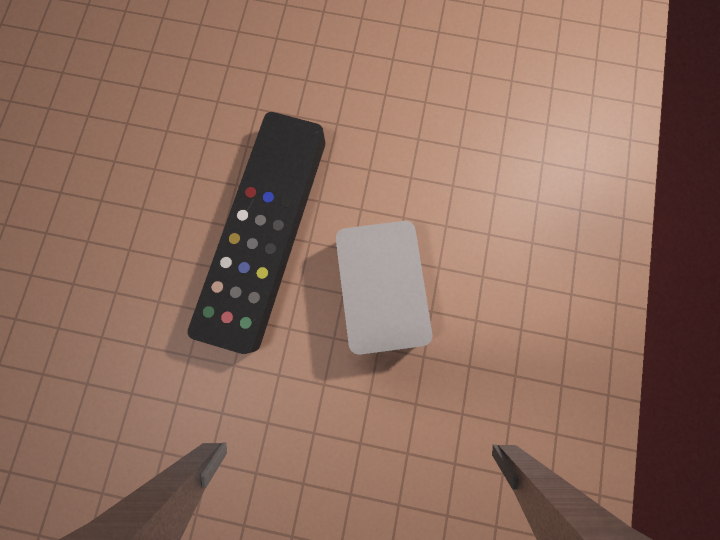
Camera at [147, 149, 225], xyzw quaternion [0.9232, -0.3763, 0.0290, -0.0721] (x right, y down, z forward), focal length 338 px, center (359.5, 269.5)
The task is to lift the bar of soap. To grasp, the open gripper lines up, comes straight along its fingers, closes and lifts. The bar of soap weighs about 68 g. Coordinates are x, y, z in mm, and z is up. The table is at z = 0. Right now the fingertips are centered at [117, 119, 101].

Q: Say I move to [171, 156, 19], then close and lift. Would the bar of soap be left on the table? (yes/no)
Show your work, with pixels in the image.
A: Open fingertips: [306, 286] and [455, 287]
Their height above the table: 19 mm
Way in: clear.
The fingers overlap it by 4 mm from their tips.
Width at the pads: 49 mm
Once gripped, the pads press on it about 5° from head-on.
Weight: about 68 g
Center of mass: [381, 287]
The pads can hold that.
Answer: no

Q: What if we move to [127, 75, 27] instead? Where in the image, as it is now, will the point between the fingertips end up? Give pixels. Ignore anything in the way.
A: [427, 446]

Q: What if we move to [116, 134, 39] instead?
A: [338, 383]
